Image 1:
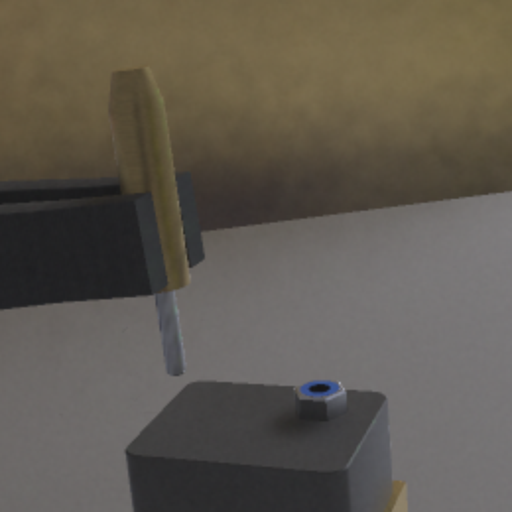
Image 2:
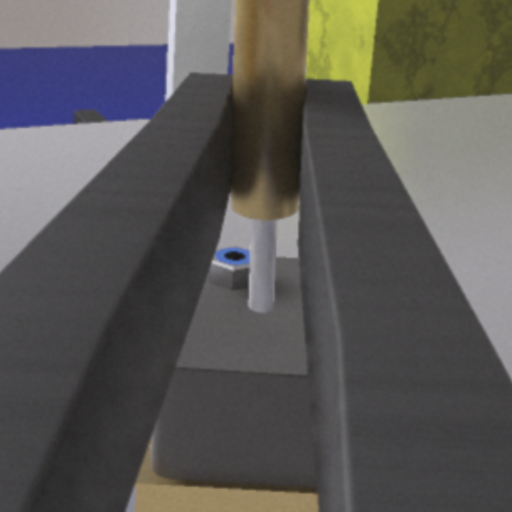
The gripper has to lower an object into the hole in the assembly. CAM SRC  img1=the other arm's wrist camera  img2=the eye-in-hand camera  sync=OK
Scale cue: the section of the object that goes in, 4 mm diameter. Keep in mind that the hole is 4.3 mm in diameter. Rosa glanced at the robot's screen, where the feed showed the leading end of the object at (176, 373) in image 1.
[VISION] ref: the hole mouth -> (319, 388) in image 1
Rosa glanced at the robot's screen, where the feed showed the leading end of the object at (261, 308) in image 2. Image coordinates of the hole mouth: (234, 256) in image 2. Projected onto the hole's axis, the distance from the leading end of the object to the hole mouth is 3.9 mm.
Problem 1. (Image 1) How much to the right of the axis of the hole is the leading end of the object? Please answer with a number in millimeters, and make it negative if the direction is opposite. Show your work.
Leading end at (176, 373), hole at (319, 388)
Gap along the axis ≈ 3.9 mm
Pushed straight in, it lands at (178, 391)
Its miss has a component of 140.2 px left
Scale that way ≈ 5.16 px/mm
Offset = 140.2 / 5.16 = 27.2 mm
So: -27.2

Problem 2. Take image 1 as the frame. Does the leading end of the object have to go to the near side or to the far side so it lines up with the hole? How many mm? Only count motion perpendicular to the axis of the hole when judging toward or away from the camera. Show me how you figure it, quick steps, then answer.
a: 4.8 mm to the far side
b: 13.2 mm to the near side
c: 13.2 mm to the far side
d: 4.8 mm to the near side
Image 1: leading end at (176, 373), hole at (319, 388)
Image 2: leading end at (261, 308), hole at (234, 256)
Let g be the gap along the axis, d the offset away from image 1's camera, and s the offset to the right in image 1
s ≈ -27.2 mm
In image 1 it looks 4.8 mm out along the axis: 0.92 g + 0.4 d + 0.02 s = 4.8
In image 2 it looks 4.7 mm across the axis (right is positive): -0.94 d - 0.34 s = 4.7
Solving: g = 3.7 mm, d = 4.8 mm
So: d

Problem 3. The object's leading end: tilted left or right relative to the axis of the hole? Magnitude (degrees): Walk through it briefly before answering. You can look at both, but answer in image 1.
Leading end at (176, 373)
50 mm back along its center line: (138, 119)
If it were straight, that would be at (147, 120)
The difference has a component of 10.5 px left
At about 5.44 px/mm, that's 10.5 / 5.44 = 1.9 mm
Its tail end leans asin(1.9 / 50) = 2° that way, so its leading end points right
So: 2° right

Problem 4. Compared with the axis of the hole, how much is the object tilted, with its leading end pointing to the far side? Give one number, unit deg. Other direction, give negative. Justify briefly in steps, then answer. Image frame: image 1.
If it were straight, the object would be seen about 68° from end-on
It's seen about 71° from end-on
Its tail end leans 71 - 68 = 3° to the far side, so its leading end points to the near side
So: -3
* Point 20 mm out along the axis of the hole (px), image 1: (312, 290)
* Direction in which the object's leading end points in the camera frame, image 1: [0.14, 0.96, 0.25]
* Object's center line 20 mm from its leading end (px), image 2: (265, 193)
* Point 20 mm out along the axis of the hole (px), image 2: (241, 156)
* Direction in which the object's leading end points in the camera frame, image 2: [-0.05, 0.95, 0.31]
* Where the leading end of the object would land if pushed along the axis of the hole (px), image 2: (259, 330)

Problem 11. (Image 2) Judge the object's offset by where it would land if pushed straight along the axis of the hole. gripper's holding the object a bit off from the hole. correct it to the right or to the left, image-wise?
to the left
